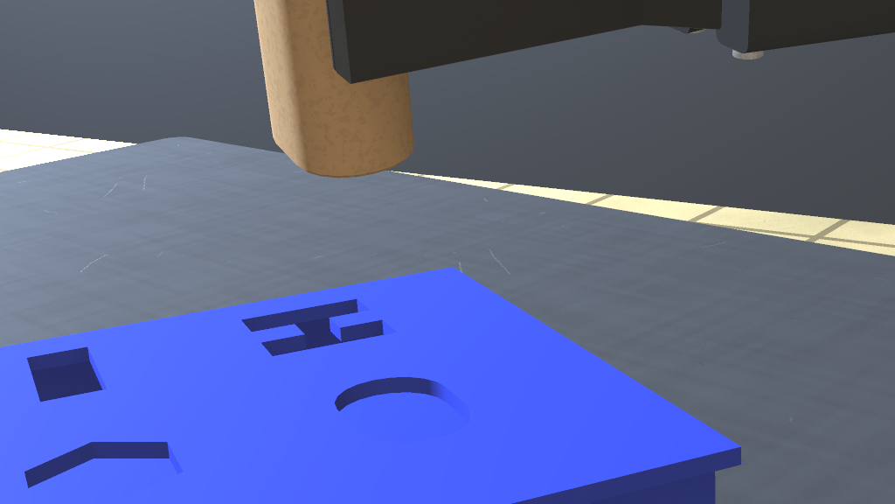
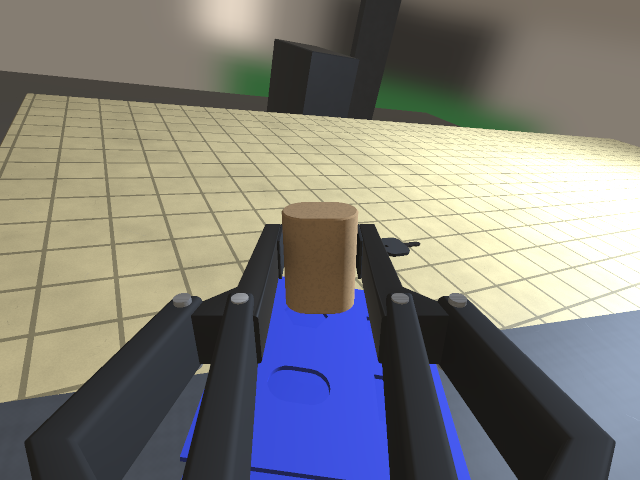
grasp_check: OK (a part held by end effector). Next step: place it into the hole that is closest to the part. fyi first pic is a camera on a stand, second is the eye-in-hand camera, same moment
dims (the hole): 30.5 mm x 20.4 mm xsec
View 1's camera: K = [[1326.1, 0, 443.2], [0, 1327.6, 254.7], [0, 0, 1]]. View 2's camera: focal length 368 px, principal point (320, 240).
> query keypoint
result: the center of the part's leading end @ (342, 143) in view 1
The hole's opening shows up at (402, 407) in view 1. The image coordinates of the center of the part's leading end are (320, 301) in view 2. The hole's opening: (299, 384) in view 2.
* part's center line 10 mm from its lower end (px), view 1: (336, 85)
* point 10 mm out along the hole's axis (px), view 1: (398, 353)
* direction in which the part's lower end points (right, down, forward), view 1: [0.07, 0.89, 0.46]
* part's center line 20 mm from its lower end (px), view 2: (320, 260)
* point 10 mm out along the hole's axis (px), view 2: (302, 370)
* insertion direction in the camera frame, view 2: [-0.18, 0.85, 0.49]
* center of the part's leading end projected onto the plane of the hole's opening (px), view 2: (302, 374)
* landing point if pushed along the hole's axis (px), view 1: (366, 412)
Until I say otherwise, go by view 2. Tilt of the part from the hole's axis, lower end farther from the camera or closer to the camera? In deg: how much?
4 deg closer
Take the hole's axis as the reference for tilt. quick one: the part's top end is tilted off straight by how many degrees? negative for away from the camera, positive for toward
-4°
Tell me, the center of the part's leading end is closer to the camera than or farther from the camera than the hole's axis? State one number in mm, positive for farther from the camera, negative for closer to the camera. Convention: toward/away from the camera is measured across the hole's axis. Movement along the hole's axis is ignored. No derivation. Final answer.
6.3
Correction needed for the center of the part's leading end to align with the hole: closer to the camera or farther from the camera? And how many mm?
6.3 mm closer
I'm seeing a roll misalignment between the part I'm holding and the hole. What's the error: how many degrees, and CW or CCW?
2° CCW
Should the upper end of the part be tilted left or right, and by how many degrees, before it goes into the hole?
Right, 11 degrees
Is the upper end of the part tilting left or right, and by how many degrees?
Left, 11 degrees
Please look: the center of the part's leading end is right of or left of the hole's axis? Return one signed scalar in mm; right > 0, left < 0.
0.5
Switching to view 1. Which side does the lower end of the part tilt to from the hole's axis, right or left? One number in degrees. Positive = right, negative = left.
1
